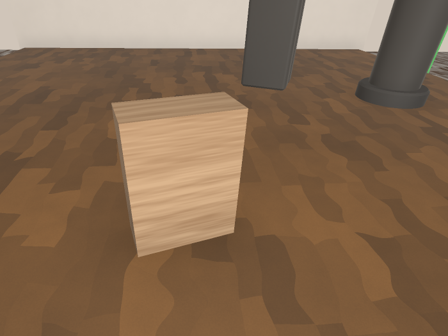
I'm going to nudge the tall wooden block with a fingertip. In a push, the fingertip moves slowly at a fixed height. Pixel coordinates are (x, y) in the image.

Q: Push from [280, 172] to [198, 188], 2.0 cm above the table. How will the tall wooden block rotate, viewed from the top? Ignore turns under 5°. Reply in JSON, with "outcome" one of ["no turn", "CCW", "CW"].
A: {"outcome": "CCW"}
